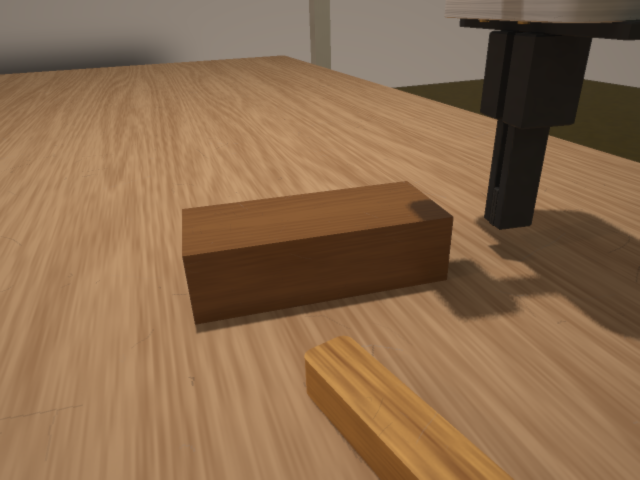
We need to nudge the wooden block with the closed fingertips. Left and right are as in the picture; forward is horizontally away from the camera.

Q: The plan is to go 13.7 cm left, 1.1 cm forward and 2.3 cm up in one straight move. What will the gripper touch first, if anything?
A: The wooden block
